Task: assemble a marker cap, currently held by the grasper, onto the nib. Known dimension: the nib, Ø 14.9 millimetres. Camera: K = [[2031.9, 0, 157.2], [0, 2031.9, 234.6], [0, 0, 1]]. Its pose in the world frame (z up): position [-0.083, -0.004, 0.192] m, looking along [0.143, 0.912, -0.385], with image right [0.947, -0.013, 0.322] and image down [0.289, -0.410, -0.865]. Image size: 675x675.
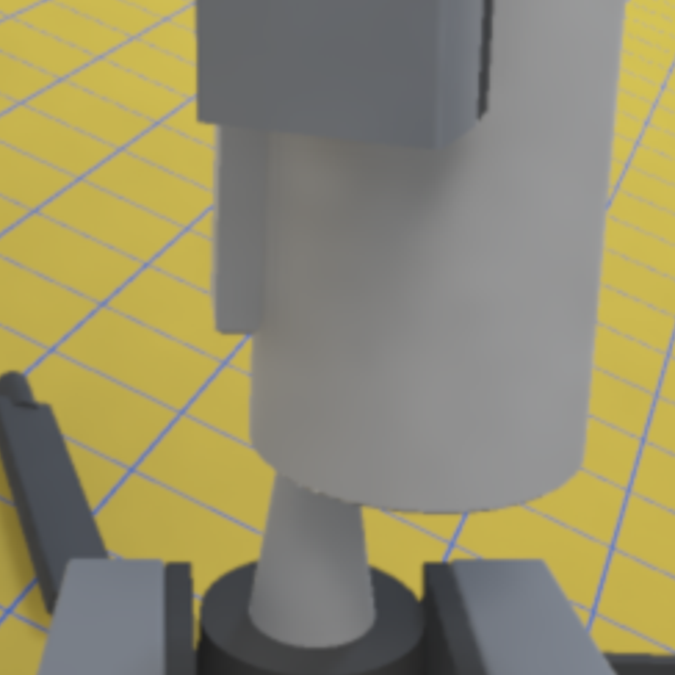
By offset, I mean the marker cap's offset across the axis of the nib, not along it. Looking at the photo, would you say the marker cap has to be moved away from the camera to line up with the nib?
No
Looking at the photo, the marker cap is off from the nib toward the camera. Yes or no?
No
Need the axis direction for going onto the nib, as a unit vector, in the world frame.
[0.32, -0.04, -0.95]
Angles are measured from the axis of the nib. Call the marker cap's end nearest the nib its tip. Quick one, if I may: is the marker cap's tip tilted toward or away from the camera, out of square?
Toward
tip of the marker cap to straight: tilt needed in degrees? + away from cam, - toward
+3°
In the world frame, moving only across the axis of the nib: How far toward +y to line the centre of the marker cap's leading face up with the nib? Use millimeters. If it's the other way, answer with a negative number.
-1
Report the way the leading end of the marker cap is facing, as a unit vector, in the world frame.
[0.31, -0.09, -0.95]
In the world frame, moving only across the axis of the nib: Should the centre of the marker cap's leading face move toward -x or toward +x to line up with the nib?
-x
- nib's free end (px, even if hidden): (316, 459)
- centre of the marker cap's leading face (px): (414, 440)
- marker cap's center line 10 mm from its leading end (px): (424, 278)
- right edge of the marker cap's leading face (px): (583, 451)
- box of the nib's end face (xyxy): [278, 441, 355, 477]
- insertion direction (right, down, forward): [0.00, 0.93, 0.37]
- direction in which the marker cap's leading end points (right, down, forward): [-0.01, 0.95, 0.33]
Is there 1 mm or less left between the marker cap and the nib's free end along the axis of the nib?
yes
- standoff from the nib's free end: 1 mm
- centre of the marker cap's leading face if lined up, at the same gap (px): (317, 449)
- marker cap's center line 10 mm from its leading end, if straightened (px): (423, 281)
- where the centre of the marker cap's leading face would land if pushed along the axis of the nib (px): (414, 451)
